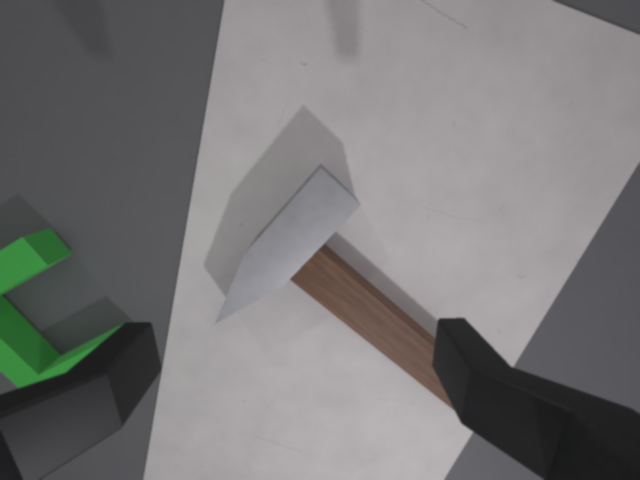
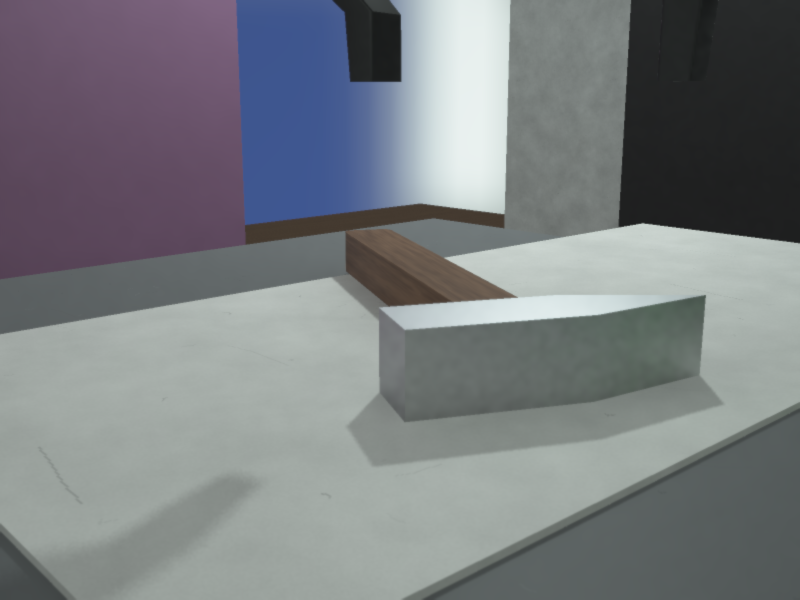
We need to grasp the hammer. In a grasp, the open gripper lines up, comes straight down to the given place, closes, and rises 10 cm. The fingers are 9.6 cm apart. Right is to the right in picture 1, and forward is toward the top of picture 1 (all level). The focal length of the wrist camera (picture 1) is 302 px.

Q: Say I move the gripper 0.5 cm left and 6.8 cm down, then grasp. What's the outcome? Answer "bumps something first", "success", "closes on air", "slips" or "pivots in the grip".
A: closes on air

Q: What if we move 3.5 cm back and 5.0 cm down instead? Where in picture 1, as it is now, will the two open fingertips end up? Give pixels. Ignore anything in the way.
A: (215, 341) and (393, 339)

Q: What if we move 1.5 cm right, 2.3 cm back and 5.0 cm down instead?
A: (242, 321) and (424, 319)

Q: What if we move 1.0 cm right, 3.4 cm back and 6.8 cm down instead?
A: (240, 320) and (402, 318)
